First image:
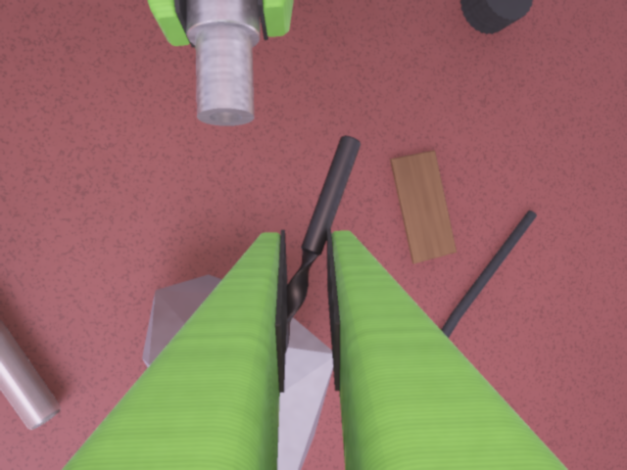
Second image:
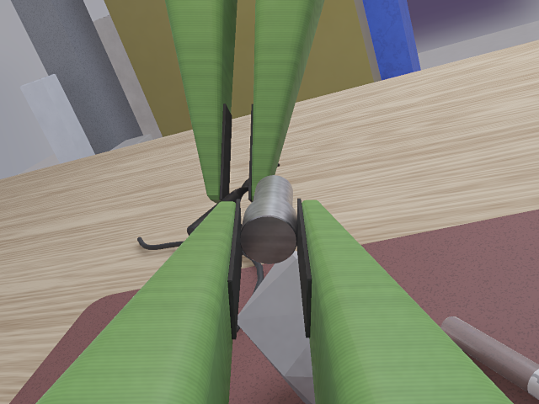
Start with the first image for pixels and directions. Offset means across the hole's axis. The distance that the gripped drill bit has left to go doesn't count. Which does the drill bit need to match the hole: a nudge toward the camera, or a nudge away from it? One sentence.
It needs a nudge toward the camera.
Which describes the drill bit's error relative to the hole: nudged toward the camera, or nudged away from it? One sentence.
It's nudged away from the camera.
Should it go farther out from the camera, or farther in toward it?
Farther in toward the camera, 13 mm.
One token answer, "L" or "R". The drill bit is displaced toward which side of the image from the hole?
R
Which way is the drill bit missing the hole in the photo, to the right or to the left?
It's missing it to the right.
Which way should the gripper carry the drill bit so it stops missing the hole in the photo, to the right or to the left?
It should carry it to the left.
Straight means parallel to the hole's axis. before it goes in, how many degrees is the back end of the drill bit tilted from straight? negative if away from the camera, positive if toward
-1.7°
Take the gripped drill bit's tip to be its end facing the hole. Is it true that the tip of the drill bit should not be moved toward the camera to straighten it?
Yes
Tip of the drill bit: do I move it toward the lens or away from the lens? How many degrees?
Away from the lens, 1.7°
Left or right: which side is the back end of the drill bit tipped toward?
Left
